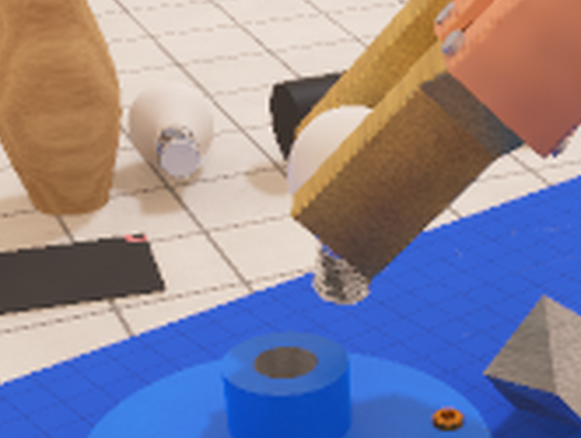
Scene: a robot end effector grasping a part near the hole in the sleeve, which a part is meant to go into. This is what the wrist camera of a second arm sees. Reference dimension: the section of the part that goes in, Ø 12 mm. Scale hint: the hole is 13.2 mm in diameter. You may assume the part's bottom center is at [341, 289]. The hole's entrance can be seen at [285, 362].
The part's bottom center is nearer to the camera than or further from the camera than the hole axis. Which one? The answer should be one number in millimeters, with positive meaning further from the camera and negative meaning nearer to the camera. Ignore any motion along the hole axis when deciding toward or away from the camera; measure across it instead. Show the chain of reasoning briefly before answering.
Bottom at [341, 289], hole at [285, 362]
Gap along the axis ≈ 9.0 mm
Pushed straight in, it lands at [343, 327]
Its miss has a component of 31.7 px further from the camera
Scale that way ≈ 2.35 px/mm
Offset = 31.7 / 2.35 = 13.5 mm
Final answer: 13.5
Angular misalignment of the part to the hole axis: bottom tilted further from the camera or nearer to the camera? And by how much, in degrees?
further, 9°
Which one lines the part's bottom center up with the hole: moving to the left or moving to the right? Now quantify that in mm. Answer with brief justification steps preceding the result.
Bottom at [341, 289], hole at [285, 362]
Gap along the axis ≈ 9.0 mm
Pushed straight in, it lands at [343, 327]
Its miss has a component of 59.9 px to the right
Scale that way ≈ 4.83 px/mm
Offset = 59.9 / 4.83 = 12.4 mm
Final answer: left, 12.4 mm
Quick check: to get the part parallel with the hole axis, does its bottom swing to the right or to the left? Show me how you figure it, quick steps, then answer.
Bottom at [341, 289]
30 mm back along its center line: [355, 162]
If it were straight, that would be at [334, 151]
The difference has a component of 20.0 px to the right
At about 5.13 px/mm, that's 20.0 / 5.13 = 3.9 mm
Its rear end leans asin(3.9 / 30) = 7° that way, so its bottom points to the left
Final answer: right
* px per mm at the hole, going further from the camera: 2.4
